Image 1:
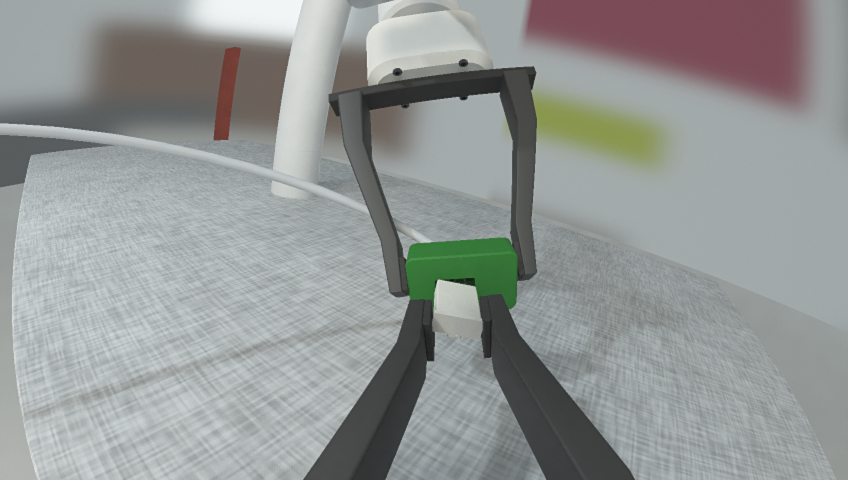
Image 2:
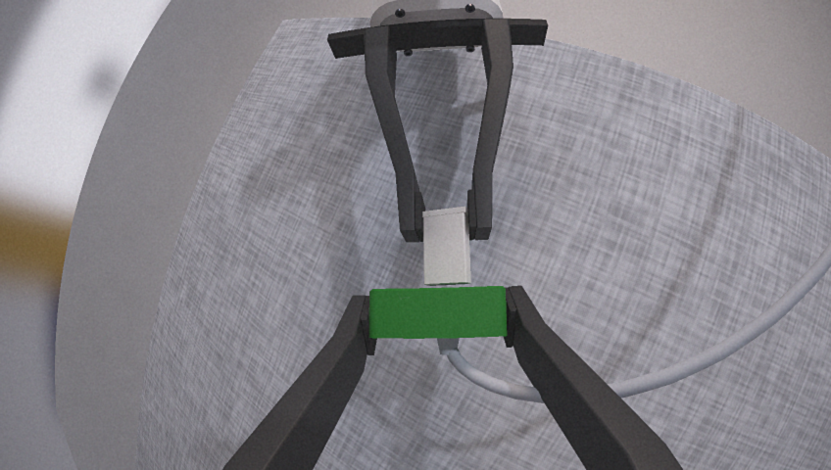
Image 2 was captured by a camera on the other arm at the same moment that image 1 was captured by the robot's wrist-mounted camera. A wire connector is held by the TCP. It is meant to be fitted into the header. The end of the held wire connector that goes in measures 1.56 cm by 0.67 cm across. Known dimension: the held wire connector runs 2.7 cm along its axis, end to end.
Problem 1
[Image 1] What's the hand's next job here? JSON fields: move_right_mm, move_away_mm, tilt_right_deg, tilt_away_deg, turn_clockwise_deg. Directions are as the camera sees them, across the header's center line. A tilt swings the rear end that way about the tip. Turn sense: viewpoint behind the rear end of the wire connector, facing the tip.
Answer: {"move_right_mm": 0.1, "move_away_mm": -0.2, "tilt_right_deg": 0, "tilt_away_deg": 3, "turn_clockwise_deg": -16}

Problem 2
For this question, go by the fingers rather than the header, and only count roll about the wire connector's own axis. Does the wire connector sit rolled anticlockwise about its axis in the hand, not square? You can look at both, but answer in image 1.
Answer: no
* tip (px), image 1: [455, 290]
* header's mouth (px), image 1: [455, 286]
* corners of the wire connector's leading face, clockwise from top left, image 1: [437, 279], [476, 286], [472, 301], [434, 293]
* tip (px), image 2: [447, 284]
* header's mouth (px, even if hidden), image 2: [447, 291]
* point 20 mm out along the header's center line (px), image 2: [446, 236]
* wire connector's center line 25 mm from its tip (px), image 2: [445, 215]
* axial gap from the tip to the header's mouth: 2.6 mm
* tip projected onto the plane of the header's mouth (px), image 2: [447, 291]
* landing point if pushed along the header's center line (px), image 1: [455, 287]
